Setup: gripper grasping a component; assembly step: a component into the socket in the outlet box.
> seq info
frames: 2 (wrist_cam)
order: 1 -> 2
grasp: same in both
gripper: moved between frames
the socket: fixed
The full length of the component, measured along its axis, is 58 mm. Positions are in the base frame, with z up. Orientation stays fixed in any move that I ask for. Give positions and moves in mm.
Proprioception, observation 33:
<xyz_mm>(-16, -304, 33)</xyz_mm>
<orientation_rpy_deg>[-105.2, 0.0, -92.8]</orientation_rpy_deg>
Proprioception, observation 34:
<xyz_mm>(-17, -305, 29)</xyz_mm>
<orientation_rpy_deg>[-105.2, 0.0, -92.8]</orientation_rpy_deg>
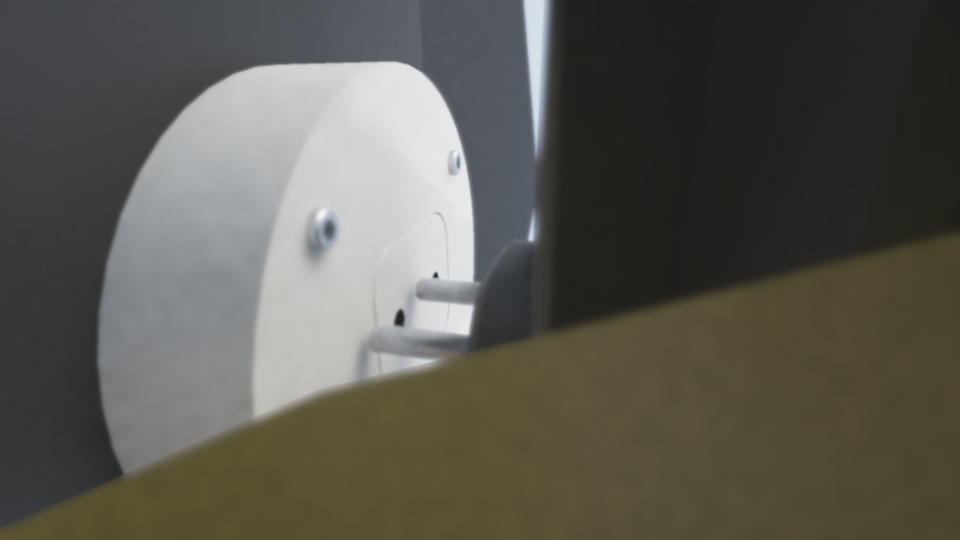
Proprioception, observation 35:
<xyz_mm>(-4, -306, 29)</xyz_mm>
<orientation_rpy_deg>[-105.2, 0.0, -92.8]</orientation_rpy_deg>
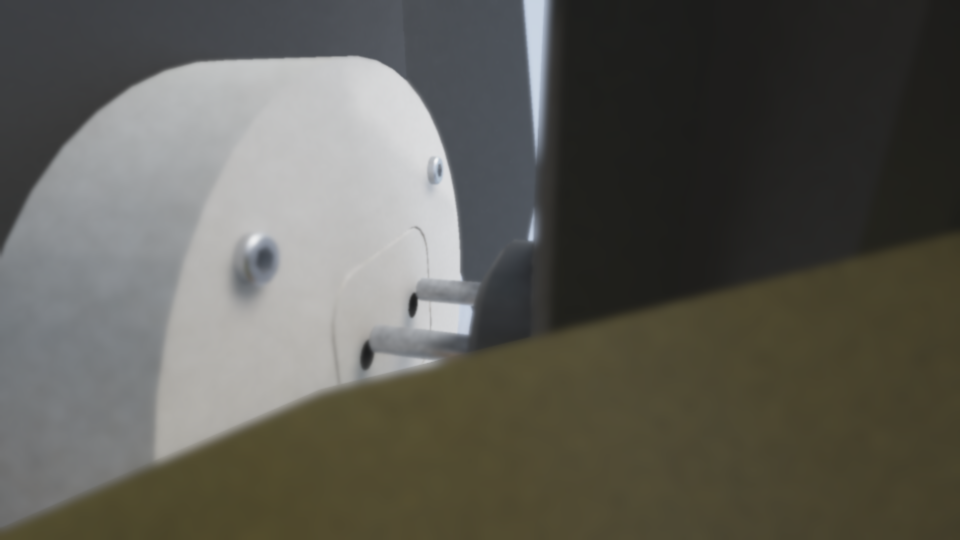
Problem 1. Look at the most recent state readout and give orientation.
[-105.2, 0.0, -92.8]
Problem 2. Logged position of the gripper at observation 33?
(-16, -304, 33)
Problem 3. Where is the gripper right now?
(-4, -306, 29)
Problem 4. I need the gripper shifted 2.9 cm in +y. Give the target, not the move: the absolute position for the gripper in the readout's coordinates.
(-4, -277, 29)
